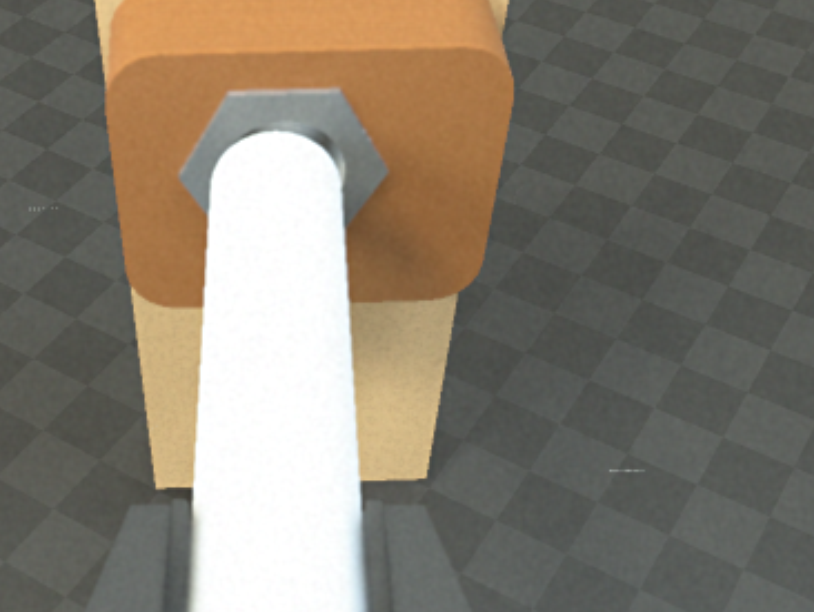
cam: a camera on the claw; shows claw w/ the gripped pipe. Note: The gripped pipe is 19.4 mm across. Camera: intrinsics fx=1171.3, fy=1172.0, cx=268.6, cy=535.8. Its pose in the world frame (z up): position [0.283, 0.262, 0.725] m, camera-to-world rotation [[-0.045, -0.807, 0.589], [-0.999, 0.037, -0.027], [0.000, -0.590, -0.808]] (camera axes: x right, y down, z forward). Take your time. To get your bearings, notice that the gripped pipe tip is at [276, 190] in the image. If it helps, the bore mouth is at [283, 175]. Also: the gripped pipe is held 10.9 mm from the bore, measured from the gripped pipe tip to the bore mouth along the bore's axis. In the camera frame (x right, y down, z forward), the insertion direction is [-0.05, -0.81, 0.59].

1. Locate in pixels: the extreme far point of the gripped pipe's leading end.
[280, 244]
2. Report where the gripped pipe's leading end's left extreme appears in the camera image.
[212, 195]
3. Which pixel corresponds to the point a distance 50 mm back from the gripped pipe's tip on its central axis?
[276, 426]
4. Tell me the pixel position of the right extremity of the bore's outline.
[344, 169]
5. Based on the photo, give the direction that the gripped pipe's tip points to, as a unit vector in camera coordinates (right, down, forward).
[0.00, -0.77, 0.64]
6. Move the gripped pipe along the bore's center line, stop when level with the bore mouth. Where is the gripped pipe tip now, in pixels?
[272, 146]
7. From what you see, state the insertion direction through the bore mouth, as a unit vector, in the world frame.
[1.00, 0.00, 0.00]
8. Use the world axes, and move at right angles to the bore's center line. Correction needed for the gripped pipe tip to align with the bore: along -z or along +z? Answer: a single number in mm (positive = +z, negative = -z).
-5.4
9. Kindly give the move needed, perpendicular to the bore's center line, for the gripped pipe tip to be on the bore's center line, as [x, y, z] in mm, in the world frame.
[0.0, -1.7, -5.4]
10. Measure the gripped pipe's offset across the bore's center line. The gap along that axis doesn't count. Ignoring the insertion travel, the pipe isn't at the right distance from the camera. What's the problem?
It's too close to the camera.
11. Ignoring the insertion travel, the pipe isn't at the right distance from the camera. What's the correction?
Move it farther from the camera.
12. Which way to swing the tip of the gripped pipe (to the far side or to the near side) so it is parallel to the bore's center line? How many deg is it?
near side, 4°
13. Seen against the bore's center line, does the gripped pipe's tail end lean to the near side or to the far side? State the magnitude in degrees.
near side, 4°
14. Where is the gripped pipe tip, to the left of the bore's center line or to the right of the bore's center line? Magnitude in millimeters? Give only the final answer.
left, 1.3 mm
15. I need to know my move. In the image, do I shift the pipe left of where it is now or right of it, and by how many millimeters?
Right of it, 1.3 mm
